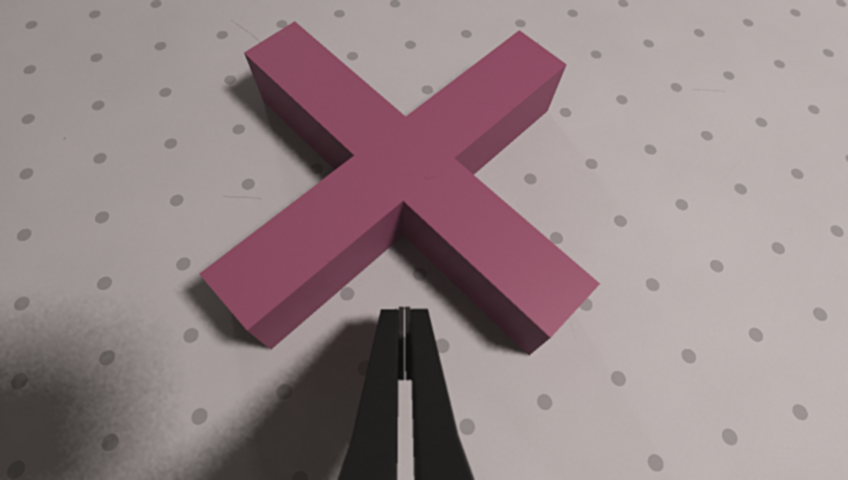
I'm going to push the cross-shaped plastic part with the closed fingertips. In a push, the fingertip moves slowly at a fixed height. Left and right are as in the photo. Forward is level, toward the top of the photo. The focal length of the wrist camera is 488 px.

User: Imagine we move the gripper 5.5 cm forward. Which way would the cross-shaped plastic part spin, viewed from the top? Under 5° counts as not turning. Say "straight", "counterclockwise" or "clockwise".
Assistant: straight
